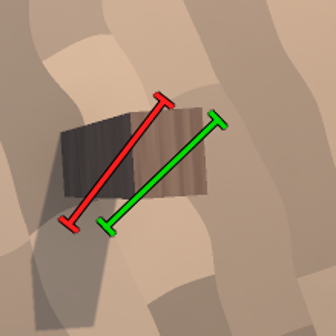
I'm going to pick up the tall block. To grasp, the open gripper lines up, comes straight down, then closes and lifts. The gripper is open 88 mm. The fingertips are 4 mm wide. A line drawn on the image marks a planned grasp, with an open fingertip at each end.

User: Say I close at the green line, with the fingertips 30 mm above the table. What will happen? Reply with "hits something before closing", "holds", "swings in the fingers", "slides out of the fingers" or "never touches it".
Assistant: slides out of the fingers
